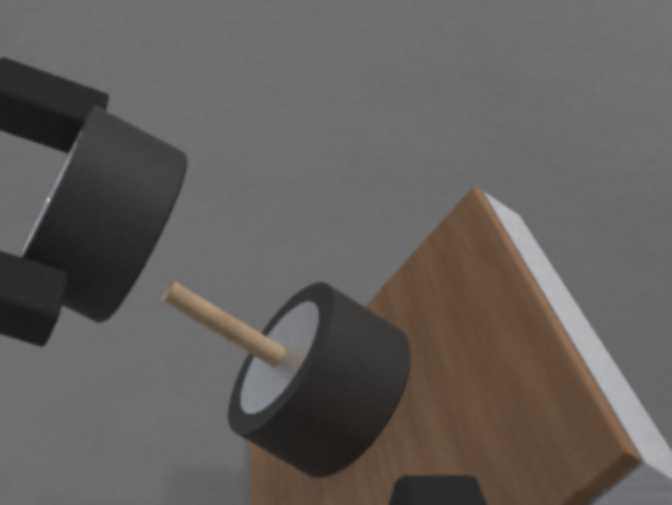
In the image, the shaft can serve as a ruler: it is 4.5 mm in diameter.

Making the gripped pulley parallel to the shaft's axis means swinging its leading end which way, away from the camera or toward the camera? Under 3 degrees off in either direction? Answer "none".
none

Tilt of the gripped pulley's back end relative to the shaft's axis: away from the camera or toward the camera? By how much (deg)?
2 degrees away

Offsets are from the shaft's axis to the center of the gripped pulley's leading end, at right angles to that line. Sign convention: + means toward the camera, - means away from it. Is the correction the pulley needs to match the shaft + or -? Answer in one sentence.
The correction is -.

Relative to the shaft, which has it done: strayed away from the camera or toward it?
toward

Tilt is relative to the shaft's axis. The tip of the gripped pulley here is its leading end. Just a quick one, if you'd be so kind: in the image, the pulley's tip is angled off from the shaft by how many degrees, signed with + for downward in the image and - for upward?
-4°

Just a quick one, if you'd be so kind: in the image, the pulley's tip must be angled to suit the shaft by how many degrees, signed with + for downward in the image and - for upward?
+4°

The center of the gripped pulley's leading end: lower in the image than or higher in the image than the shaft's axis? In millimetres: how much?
5.7 mm higher

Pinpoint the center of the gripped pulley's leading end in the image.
(143, 240)

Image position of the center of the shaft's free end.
(168, 291)

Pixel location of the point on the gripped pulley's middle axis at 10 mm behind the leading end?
(94, 215)

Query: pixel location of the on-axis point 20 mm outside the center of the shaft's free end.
(78, 237)

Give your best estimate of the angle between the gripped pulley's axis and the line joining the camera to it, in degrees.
82

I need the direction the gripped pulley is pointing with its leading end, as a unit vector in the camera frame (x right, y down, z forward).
[0.89, 0.43, 0.14]

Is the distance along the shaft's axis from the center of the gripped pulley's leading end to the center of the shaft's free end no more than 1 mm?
no

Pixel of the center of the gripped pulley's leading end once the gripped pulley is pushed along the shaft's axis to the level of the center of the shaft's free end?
(191, 269)
